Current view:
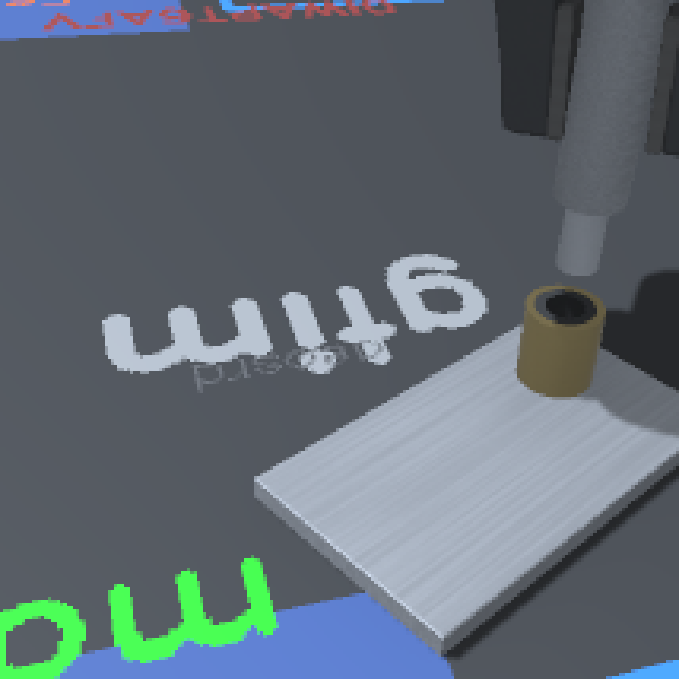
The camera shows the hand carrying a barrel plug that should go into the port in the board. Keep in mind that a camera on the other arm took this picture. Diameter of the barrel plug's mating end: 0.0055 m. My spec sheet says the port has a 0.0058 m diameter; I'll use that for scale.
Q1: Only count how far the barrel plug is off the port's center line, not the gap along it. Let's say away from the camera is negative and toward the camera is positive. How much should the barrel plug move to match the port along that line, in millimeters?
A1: -4.5 mm

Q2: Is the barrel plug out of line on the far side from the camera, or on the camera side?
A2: On the camera side, 4.5 mm.

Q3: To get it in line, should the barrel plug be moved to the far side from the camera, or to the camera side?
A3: To the far side from the camera, 4.5 mm.
